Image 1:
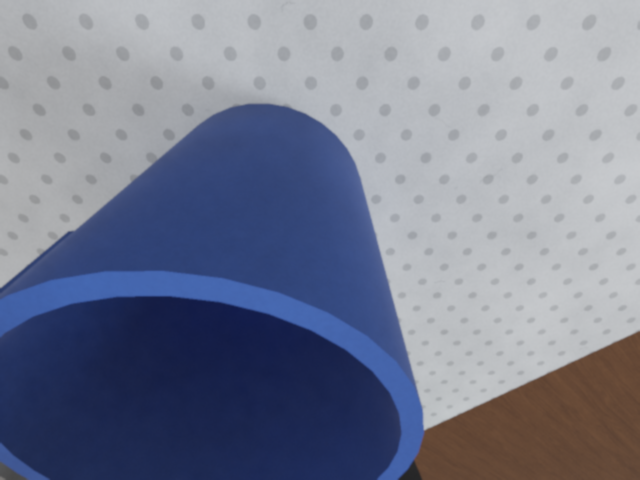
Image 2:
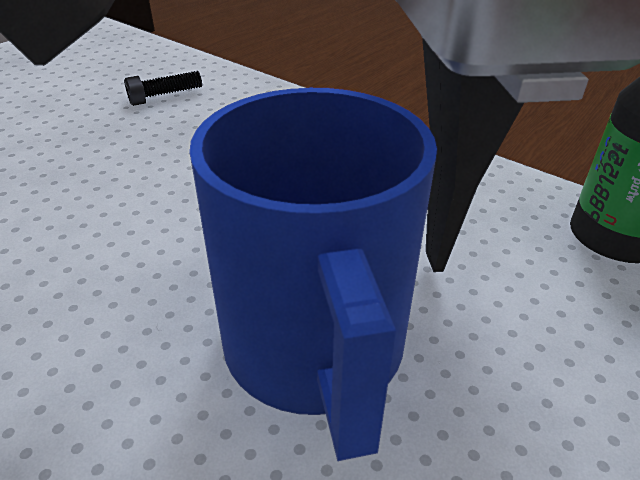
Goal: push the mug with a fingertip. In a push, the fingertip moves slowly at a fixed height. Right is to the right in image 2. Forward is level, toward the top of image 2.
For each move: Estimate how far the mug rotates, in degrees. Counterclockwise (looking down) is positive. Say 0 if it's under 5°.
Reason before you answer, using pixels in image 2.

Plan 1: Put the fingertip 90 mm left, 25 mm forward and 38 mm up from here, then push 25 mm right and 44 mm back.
Center of mass: (317, 276)
Path: (227, 157) to (280, 221)
Looking along the push, its line passes 1 mm right of the center of mass.
That leaves almost no lever to turn it.
Answer: 0
